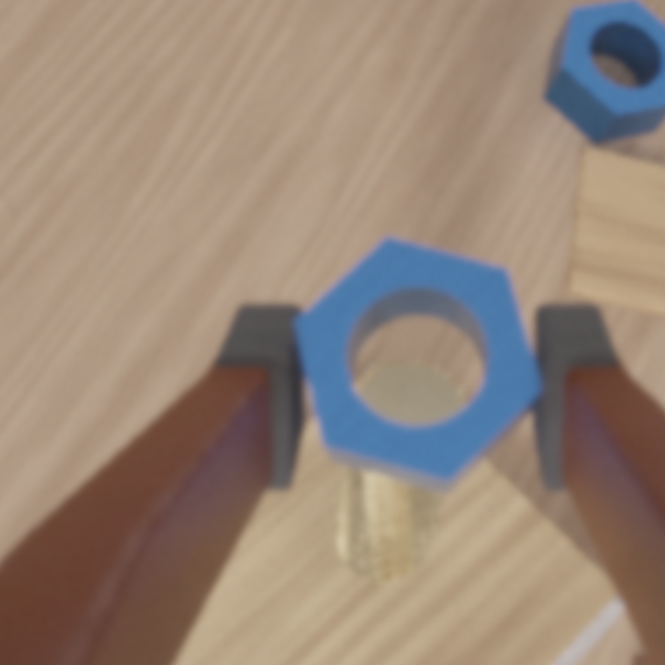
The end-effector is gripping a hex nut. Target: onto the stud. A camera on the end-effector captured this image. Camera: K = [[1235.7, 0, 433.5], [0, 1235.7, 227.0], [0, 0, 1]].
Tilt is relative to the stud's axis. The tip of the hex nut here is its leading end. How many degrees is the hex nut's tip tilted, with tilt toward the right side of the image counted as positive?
3°
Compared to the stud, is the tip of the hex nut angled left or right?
Right.
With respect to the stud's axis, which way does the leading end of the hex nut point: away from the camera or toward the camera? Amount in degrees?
14° away
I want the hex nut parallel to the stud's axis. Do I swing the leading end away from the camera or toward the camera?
Toward
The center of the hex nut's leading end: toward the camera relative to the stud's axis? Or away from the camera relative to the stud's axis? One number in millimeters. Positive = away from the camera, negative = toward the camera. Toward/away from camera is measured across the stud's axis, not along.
0.1
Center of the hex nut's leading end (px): [418, 378]
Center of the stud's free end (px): [411, 412]
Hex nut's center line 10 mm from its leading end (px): [417, 361]
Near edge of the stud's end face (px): [399, 463]
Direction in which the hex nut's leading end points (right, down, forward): [0.00, 0.32, 0.95]
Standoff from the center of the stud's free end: 10.3 mm
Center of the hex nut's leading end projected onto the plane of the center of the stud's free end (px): [411, 411]
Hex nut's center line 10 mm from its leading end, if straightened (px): [426, 343]
